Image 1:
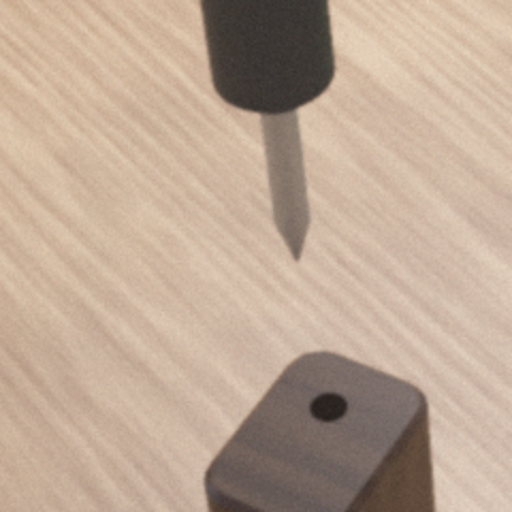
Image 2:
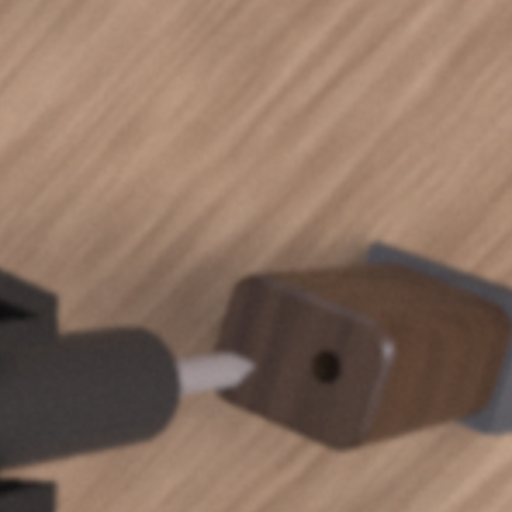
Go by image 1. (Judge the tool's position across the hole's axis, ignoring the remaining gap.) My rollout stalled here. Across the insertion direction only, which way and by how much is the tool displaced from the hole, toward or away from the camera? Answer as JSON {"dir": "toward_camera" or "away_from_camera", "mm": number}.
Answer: {"dir": "away_from_camera", "mm": 1.5}
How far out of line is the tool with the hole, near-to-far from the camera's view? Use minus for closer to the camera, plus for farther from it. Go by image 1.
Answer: +1.5 mm
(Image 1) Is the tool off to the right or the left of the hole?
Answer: It's off to the left.
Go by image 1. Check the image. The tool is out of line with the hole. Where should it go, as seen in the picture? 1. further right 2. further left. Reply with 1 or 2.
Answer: 1
